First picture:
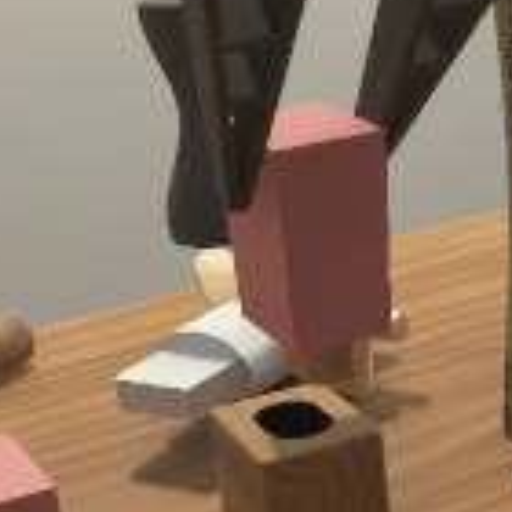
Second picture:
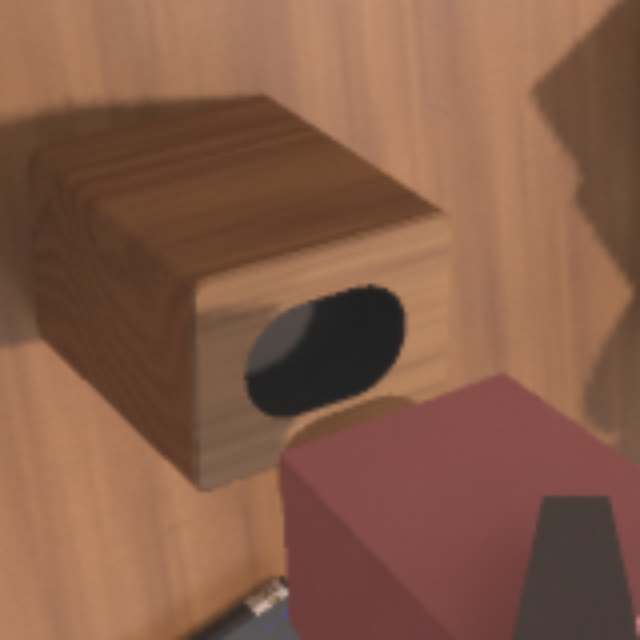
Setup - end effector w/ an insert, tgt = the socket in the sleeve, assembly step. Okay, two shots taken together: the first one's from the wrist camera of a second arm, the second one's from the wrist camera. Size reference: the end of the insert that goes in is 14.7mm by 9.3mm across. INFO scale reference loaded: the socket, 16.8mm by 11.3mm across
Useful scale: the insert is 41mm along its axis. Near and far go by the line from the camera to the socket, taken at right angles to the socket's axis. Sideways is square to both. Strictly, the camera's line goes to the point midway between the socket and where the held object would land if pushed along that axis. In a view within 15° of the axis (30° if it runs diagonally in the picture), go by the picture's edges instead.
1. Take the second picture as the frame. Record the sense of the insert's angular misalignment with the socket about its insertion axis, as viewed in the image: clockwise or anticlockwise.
anticlockwise
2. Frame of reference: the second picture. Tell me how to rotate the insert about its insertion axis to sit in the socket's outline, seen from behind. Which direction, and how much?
Clockwise, 3 degrees
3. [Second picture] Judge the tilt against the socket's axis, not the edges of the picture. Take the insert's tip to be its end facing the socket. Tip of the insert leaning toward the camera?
No
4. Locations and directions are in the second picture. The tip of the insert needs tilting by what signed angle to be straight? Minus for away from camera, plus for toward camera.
+2°
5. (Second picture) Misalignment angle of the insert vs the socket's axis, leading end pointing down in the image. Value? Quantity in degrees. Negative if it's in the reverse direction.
-2
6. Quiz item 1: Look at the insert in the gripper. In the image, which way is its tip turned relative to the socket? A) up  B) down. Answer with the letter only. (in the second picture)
A
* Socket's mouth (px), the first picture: (293, 419)
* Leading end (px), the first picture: (319, 368)
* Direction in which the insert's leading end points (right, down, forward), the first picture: [0.06, 0.93, 0.36]
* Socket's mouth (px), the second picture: (327, 351)
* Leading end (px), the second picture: (350, 450)
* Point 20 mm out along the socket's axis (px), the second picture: (457, 454)
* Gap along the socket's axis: 9.0 mm
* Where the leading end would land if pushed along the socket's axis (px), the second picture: (295, 404)
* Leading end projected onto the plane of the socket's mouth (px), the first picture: (325, 419)
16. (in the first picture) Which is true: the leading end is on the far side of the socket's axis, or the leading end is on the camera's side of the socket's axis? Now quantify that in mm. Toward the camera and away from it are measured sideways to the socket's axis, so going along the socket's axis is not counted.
Camera's side, 1.7 mm
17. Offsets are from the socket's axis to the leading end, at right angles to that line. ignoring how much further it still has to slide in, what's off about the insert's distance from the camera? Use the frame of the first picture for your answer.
it's too close
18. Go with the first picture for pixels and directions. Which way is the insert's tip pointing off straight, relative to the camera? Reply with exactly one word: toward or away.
away
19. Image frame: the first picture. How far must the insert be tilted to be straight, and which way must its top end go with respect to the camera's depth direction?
3 degrees, top end away from the camera
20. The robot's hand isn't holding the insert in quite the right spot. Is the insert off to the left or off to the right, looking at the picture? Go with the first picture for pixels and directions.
It's off to the right.
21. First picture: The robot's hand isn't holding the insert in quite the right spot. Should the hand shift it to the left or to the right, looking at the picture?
It should shift it to the left.
